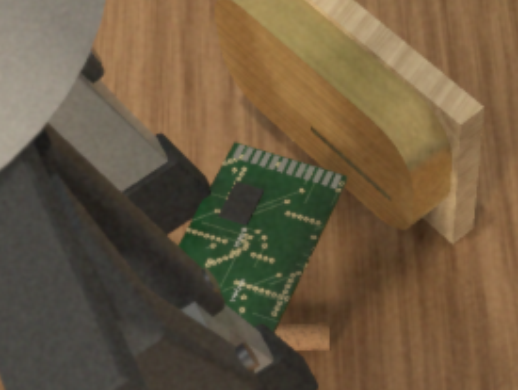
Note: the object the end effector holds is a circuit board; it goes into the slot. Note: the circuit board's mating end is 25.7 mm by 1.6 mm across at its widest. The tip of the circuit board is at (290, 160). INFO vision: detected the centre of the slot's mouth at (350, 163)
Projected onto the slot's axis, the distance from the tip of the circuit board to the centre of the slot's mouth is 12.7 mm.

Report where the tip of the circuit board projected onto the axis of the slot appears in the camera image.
(306, 196)

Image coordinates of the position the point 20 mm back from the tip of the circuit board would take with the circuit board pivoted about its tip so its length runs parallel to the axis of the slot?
(216, 214)

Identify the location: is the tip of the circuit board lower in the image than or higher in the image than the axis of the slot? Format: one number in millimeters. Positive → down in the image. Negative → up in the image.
-8.0

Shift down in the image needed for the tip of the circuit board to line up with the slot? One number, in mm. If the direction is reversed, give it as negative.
8.0

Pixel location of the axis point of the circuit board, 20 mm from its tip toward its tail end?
(252, 235)

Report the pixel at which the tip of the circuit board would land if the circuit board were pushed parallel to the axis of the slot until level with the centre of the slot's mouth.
(336, 127)

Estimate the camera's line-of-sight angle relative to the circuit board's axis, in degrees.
59

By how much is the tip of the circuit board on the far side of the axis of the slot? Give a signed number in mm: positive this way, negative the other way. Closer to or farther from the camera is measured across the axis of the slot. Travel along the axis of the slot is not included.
-5.6

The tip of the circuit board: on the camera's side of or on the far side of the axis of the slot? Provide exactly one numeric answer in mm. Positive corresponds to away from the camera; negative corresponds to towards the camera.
-5.6

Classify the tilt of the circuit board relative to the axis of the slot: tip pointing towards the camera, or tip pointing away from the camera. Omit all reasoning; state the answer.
Away

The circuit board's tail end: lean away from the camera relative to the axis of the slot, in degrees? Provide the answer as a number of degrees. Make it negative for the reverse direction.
-14

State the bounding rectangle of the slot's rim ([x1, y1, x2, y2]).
[310, 125, 390, 202]

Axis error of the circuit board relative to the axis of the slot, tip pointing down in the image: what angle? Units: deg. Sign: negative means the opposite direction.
-23

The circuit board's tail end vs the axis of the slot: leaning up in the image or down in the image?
Down

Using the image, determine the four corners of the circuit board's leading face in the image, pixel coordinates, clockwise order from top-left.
(234, 141), (347, 175), (347, 179), (235, 145)

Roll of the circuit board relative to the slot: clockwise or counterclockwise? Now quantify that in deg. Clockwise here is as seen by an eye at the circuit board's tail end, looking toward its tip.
0 degrees
